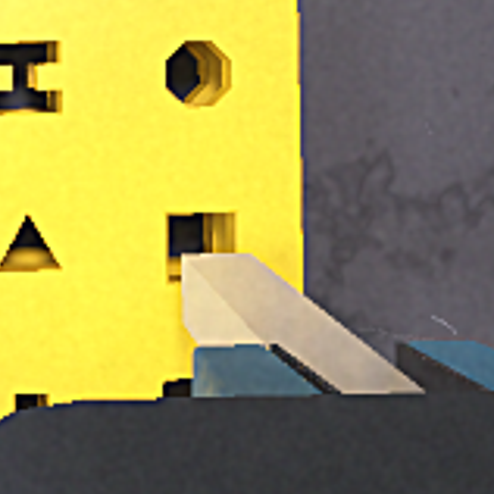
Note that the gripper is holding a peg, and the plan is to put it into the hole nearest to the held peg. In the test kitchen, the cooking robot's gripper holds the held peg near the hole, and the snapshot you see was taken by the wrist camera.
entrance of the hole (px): (202, 247)
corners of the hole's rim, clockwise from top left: (167, 214), (236, 212), (237, 281), (169, 282)
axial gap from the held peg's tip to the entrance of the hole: 7.9 mm
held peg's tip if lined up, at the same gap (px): (215, 256)
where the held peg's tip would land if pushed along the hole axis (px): (203, 278)
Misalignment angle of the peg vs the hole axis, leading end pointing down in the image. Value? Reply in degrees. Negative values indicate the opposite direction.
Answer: -1
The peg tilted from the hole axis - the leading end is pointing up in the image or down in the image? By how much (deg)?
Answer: up, 1°
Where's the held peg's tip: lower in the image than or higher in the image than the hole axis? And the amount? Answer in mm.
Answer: lower, 4.9 mm
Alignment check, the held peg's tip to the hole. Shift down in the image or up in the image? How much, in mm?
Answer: up, 4.9 mm
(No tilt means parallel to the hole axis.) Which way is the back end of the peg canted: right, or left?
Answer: It's canted left.
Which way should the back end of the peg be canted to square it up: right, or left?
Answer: It should be canted right.
